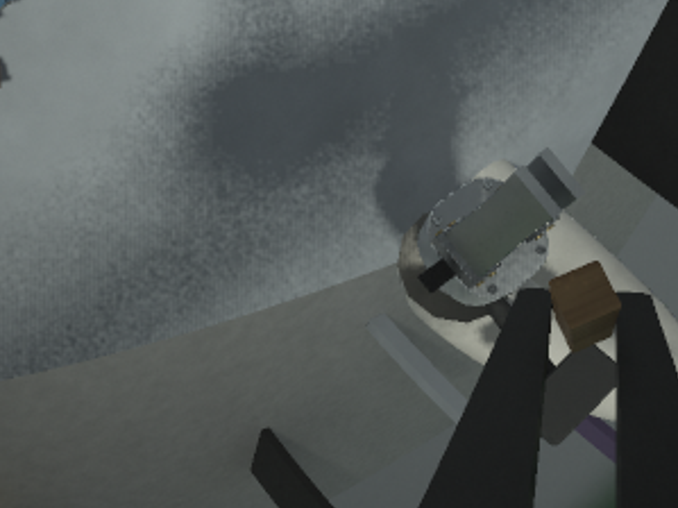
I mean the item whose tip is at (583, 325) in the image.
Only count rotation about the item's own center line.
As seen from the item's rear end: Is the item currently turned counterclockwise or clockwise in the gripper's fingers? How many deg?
27 deg counterclockwise
